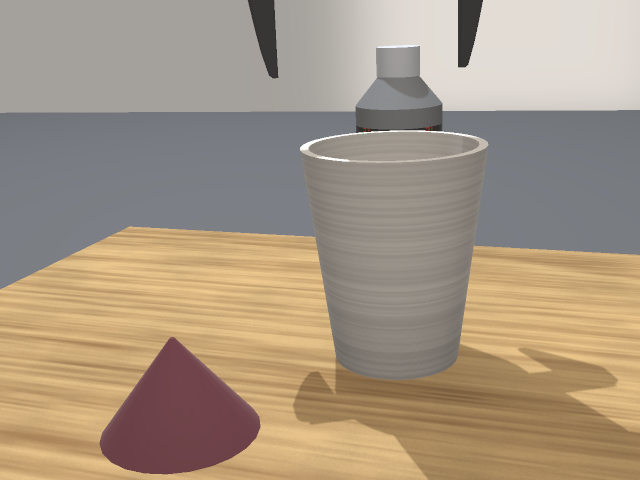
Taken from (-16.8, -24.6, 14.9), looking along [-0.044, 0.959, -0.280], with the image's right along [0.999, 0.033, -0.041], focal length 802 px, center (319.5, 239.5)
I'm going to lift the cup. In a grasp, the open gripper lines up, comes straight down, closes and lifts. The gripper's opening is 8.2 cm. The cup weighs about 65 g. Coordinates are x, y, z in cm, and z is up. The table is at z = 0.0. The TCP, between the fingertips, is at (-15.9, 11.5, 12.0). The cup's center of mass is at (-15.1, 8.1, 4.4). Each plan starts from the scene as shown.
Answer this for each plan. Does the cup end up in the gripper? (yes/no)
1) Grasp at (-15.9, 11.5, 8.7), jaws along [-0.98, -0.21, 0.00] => no
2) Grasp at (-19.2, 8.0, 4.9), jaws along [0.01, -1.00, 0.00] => no
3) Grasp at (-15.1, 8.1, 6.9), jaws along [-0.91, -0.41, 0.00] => yes
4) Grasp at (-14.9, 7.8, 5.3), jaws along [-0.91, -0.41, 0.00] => yes
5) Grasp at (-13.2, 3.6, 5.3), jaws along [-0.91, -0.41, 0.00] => no
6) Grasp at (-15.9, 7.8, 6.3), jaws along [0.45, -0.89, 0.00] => yes
